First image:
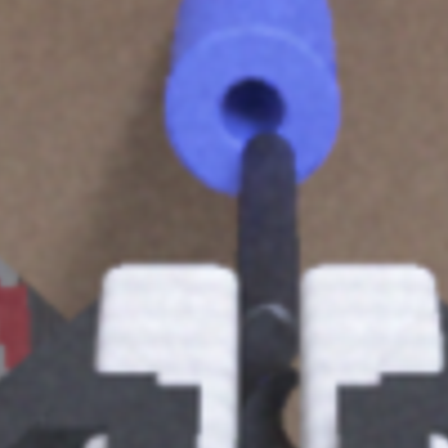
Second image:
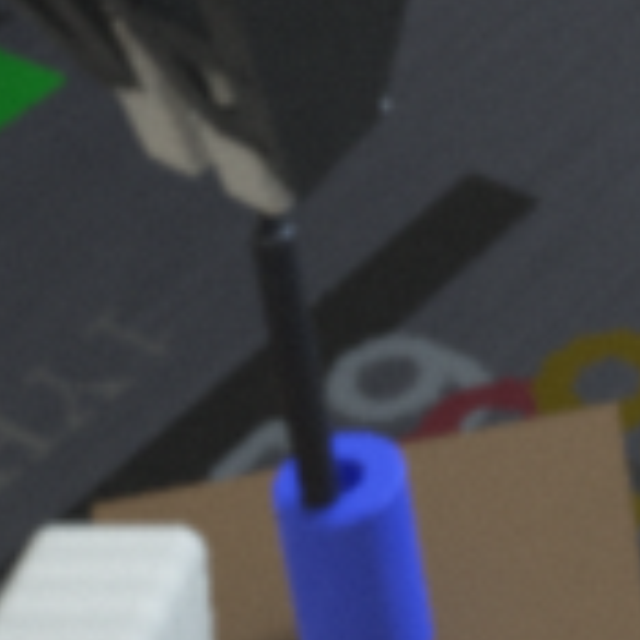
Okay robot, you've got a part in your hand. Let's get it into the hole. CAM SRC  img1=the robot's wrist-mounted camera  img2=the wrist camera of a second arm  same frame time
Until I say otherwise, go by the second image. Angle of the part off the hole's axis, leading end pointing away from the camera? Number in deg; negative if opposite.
0

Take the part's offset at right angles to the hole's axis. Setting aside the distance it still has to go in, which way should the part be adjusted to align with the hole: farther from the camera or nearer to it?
Farther

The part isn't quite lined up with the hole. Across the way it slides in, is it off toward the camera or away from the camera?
toward

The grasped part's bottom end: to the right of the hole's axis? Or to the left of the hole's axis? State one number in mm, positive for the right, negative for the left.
-1.4

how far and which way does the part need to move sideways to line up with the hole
1.4 mm right

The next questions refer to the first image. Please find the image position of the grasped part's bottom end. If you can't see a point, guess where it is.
(268, 157)

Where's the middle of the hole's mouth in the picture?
(251, 113)

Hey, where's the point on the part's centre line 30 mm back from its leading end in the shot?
(267, 381)

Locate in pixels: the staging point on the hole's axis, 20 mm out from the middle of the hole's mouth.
(248, 241)

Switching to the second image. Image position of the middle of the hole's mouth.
(337, 476)

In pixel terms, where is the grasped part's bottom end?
(321, 500)

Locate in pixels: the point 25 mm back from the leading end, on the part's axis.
(272, 235)

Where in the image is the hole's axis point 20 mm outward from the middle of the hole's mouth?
(299, 268)

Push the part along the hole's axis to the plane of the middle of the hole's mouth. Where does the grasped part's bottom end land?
(321, 501)

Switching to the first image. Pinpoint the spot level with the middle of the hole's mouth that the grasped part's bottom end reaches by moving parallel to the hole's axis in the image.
(268, 156)
